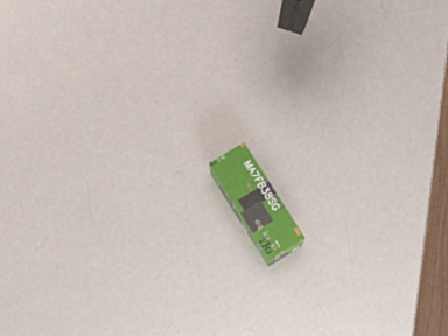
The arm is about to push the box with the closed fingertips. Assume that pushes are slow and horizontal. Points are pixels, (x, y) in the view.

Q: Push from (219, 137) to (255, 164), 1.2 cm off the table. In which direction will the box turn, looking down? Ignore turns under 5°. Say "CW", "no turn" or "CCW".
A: CW
